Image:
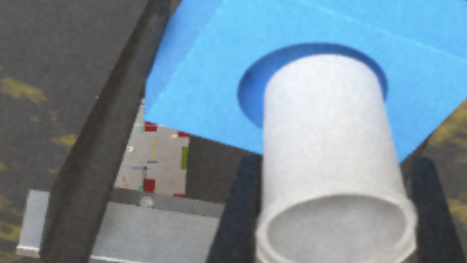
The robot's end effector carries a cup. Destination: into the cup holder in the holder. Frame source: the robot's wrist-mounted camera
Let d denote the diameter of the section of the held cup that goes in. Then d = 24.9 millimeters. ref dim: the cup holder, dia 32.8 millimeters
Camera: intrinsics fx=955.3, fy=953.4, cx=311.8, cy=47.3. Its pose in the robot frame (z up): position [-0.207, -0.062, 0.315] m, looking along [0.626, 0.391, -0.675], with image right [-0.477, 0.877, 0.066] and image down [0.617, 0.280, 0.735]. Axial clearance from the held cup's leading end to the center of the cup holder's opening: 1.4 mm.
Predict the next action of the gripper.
It's lined up and straight, so push it straight in.
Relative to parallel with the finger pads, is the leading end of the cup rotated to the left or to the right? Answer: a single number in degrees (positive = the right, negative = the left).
-6
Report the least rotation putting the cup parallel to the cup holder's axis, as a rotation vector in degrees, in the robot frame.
[1, 1, 0]
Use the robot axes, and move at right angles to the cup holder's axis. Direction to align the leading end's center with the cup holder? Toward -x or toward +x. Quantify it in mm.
+x, 2.1 mm
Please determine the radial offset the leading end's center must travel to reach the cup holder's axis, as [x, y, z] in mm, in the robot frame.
[2.1, -1.1, 0.0]
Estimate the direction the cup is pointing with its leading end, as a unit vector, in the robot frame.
[0.02, 0.00, -1.00]
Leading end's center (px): (322, 94)
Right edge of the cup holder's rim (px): (388, 88)
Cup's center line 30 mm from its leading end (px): (334, 212)
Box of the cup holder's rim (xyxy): [237, 42, 388, 140]
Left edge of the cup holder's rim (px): (237, 99)
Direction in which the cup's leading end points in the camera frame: [-0.07, -0.72, 0.69]
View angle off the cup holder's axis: 50 degrees
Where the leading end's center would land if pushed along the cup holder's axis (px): (322, 89)
